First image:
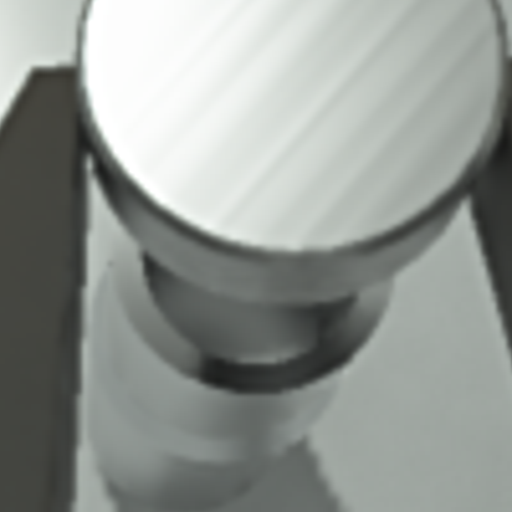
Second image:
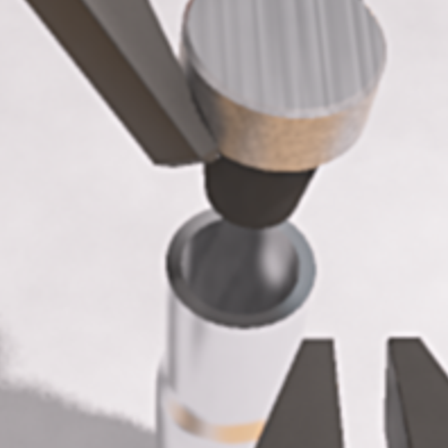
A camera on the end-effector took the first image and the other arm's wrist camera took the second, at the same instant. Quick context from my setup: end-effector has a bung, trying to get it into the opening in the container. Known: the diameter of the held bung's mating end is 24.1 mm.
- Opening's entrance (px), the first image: x=253, y=252
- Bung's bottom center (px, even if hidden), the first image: x=266, y=200
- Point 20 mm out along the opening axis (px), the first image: x=273, y=207
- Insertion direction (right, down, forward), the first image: [-0.03, 0.23, 0.97]
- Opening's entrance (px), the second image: x=241, y=264
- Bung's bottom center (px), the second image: x=252, y=189
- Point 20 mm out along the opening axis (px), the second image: x=247, y=203
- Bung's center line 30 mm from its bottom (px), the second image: x=277, y=73
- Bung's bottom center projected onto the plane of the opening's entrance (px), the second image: x=244, y=262
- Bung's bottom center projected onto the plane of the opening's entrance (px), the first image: x=245, y=253
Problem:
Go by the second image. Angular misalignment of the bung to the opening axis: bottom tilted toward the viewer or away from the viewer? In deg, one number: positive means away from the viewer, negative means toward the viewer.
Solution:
0
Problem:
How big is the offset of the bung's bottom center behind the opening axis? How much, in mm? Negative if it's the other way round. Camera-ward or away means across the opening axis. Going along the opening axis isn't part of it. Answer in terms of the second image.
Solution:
0.8
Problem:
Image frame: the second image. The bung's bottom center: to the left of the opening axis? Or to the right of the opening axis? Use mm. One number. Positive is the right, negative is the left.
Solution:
0.6
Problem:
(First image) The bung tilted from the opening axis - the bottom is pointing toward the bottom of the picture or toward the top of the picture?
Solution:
Down
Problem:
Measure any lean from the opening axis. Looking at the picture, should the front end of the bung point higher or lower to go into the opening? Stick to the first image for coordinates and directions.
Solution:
higher
